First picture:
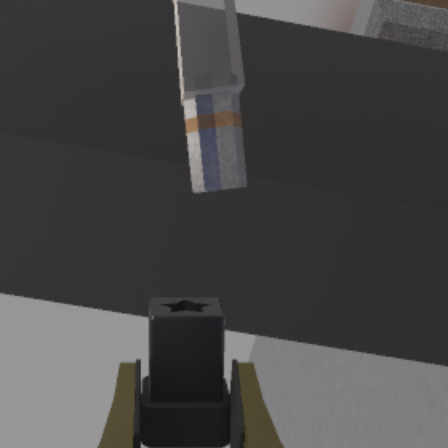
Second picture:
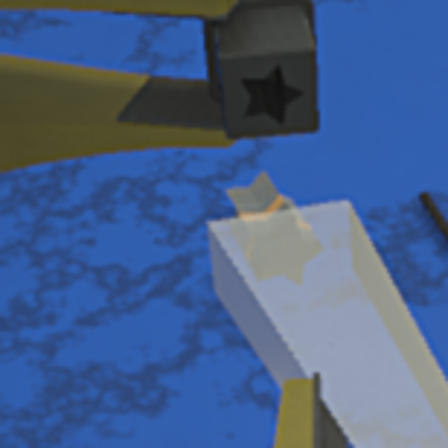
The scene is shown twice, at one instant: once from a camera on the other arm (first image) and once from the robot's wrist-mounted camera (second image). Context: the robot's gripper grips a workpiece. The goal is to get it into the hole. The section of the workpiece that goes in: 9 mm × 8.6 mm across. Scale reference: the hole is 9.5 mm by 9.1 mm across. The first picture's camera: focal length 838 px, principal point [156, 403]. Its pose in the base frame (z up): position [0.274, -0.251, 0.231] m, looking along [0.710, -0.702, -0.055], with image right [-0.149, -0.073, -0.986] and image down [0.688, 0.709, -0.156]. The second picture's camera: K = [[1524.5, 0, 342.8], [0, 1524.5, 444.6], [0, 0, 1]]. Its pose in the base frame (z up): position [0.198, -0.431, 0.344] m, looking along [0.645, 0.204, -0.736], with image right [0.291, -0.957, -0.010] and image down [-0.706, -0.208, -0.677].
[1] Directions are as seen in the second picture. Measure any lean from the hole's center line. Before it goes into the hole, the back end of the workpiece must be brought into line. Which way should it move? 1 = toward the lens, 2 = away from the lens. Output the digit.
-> 2
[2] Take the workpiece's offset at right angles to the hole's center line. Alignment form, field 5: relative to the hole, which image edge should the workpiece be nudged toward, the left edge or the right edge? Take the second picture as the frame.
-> Right edge
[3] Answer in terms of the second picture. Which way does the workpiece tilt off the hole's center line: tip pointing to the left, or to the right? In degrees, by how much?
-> 9° left
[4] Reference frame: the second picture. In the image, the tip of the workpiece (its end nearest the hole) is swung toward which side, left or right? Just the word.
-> left
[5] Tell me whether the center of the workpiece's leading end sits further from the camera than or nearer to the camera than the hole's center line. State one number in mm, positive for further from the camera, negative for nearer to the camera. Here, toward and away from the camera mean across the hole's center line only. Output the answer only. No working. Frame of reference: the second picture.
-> 4.9
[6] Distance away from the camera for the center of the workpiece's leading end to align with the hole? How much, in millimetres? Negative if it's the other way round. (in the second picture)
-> -4.9
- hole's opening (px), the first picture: [186, 306]
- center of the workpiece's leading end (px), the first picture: [220, 189]
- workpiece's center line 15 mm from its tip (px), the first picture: [211, 93]
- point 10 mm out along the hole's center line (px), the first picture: [186, 250]
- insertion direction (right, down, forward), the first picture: [0.00, 0.93, 0.37]
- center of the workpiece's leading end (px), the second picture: [255, 203]
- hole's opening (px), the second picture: [270, 96]
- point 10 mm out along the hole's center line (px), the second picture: [276, 127]
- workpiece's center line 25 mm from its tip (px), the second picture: [301, 279]
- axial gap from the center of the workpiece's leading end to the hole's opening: 20.7 mm
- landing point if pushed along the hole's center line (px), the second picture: [244, 132]
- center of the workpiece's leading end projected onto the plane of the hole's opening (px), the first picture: [217, 312]
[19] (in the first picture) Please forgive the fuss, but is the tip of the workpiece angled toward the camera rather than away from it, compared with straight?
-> Yes
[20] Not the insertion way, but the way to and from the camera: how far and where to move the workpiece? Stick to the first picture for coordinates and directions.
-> 3.8 mm farther from the camera
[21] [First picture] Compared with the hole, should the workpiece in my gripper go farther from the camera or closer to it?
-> It should go farther from the camera.
